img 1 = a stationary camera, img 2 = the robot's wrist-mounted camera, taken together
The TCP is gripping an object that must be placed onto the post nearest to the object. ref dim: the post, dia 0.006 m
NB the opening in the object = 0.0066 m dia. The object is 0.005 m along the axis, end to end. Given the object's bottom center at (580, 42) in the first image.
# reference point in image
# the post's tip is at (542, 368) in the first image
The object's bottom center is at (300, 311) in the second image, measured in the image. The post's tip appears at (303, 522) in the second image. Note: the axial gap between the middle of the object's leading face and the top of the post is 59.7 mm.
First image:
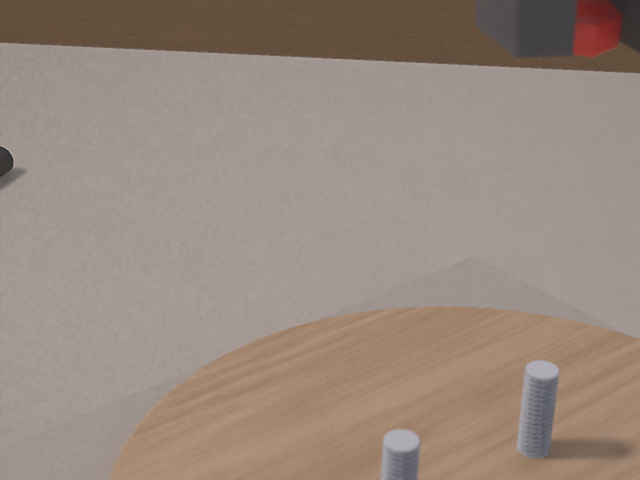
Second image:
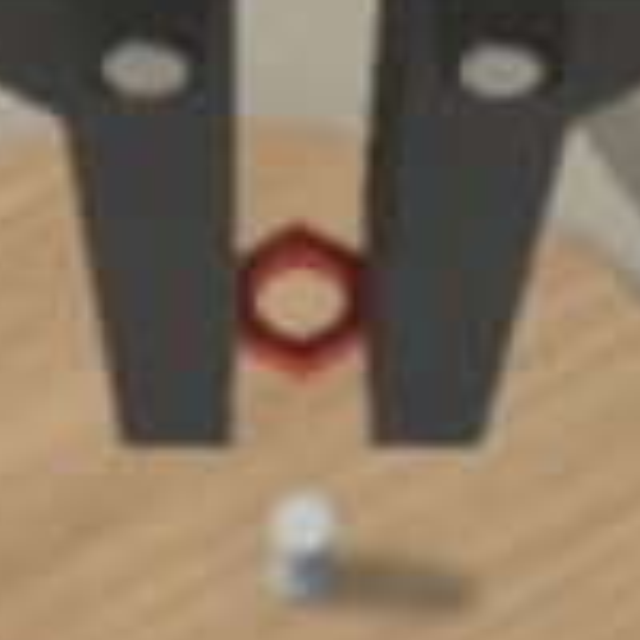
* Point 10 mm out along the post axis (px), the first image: (548, 318)
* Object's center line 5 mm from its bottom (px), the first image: (584, 10)
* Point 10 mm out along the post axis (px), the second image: (305, 486)
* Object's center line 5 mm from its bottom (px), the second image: (299, 292)
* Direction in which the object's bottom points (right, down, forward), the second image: [0.02, 0.23, 0.97]
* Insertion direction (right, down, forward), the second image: [0.00, 0.35, 0.94]
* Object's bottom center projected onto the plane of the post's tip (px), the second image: (285, 562)
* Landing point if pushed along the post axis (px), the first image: (539, 382)

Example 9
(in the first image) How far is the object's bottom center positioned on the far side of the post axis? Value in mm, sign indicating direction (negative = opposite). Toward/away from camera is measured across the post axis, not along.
-4

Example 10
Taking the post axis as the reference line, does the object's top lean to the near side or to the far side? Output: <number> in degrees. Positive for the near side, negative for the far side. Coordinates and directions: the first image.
7

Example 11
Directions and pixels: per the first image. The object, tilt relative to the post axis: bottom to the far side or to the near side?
Far side
